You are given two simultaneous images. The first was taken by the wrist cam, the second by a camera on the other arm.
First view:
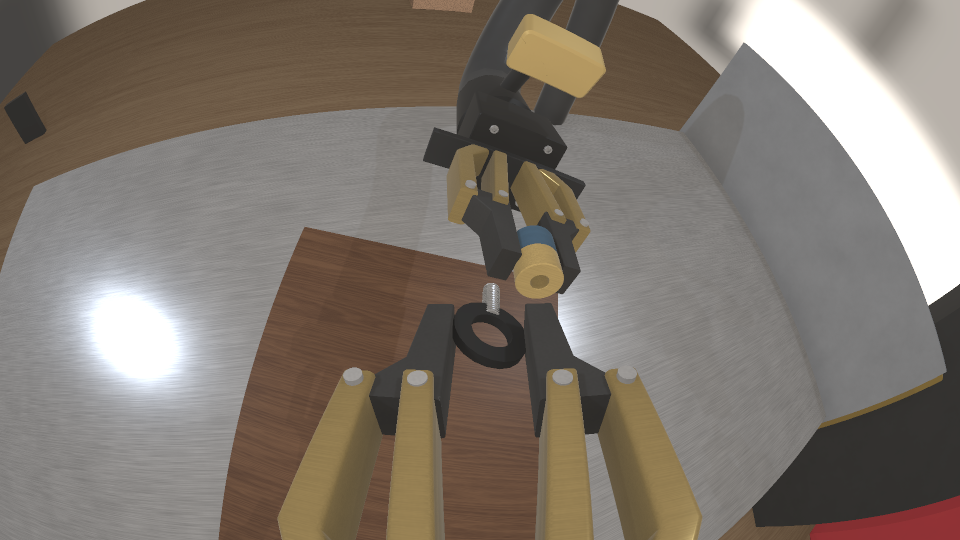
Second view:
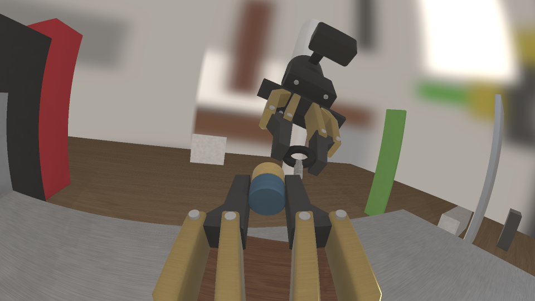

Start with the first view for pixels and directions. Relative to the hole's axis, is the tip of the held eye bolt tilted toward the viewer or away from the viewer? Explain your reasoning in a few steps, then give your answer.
Tip at (491, 289)
30 mm back along its center line: (489, 351)
If it were straight, that would be at (495, 361)
The difference has a component of 10.0 px toward the viewer
At about 1.91 px/mm, that's 10.0 / 1.91 = 5.2 mm
Its rear end leans asin(5.2 / 30) = 10° that way, so its tip points away from the viewer
=> Away
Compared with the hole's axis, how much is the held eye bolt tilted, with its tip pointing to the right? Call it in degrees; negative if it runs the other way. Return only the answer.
2
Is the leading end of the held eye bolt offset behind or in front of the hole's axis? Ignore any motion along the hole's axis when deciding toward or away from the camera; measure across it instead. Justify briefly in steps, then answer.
The first view: tip at (491, 289), hole at (539, 282)
The second view: tip at (297, 177), hole at (268, 175)
Let g be the gap along the axis, d the offset away from the first view's camera, and s the offset to the right in the first view
s ≈ -17.7 mm
In the first view it looks -1.0 mm out along the axis: 0.72 g + 0.7 d + 0.07 s = -1.0
In the second view it looks 0.1 mm out along the axis: 0.55 g - 0.74 d + 0.39 s = 0.1
Solving: g = 5.5 mm, d = -5.4 mm
=> In front
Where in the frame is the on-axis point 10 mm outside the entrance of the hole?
(543, 302)
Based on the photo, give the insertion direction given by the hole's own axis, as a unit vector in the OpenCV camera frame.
[-0.02, -0.68, 0.74]
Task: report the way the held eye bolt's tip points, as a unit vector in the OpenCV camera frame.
[0.04, -0.54, 0.84]
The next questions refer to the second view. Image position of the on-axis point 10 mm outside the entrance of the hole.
(269, 167)
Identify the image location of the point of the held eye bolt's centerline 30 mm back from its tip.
(299, 150)
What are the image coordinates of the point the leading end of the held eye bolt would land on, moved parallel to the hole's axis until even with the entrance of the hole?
(298, 182)
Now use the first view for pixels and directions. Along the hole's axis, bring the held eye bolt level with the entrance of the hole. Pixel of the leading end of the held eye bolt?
(490, 278)
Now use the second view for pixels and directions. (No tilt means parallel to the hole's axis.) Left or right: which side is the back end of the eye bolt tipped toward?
Right
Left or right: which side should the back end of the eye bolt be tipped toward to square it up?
Left
